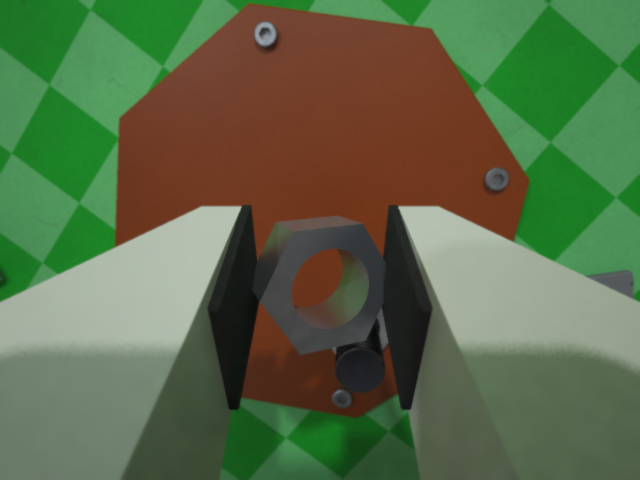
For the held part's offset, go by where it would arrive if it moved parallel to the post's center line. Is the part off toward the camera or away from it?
toward

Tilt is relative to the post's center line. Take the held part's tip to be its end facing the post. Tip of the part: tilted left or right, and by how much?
Left by 25°

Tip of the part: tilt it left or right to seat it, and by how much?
Right by 25°

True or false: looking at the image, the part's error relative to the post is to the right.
False

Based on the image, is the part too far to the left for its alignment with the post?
Yes

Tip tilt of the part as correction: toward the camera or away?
As correction, the tip should be tilted 2° toward the camera.

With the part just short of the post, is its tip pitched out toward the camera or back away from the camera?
Back away from the camera

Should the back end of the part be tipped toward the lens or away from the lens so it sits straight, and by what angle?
Away from the lens, 2°
